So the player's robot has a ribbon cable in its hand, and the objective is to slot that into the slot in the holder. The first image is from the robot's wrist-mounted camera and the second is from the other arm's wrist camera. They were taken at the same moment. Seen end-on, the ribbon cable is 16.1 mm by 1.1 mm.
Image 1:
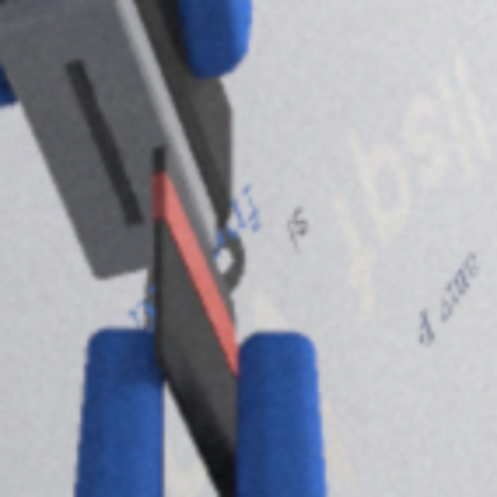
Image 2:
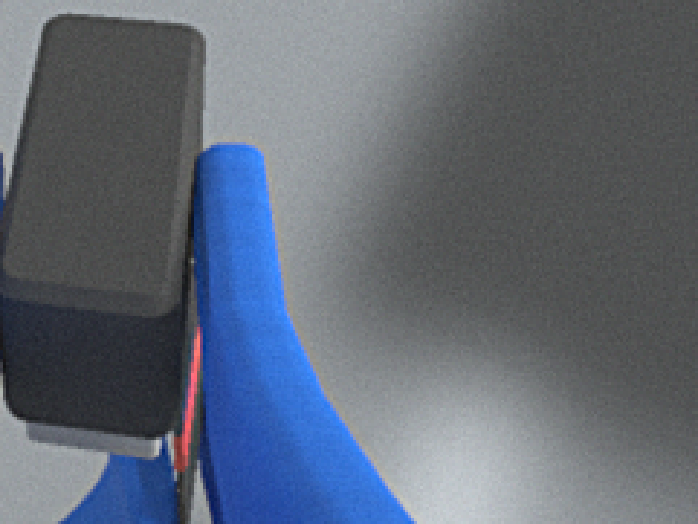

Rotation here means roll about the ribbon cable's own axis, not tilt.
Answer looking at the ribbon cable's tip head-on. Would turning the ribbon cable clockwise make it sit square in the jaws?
No

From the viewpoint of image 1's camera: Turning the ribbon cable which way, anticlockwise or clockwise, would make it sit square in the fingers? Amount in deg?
Clockwise, 20°

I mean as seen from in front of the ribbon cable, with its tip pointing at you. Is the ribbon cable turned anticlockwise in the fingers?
No
